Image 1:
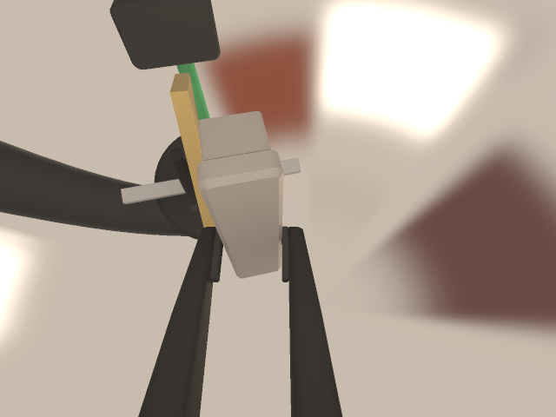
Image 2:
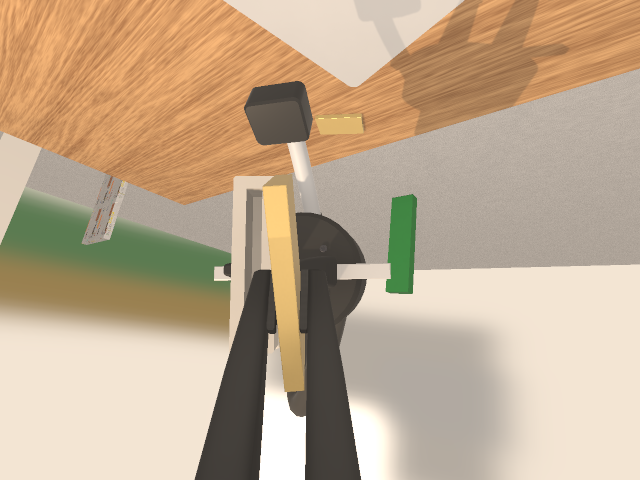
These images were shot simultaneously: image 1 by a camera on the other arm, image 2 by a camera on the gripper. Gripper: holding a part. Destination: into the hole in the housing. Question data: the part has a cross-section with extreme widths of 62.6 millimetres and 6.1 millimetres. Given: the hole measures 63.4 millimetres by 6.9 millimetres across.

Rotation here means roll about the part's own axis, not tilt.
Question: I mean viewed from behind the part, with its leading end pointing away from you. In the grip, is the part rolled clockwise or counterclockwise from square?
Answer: Counterclockwise
